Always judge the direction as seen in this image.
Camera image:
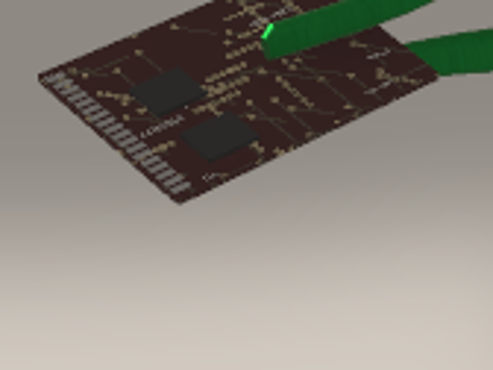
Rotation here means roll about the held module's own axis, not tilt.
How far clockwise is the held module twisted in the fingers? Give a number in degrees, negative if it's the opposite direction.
25.2
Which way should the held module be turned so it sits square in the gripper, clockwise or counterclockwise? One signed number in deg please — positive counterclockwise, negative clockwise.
25.2
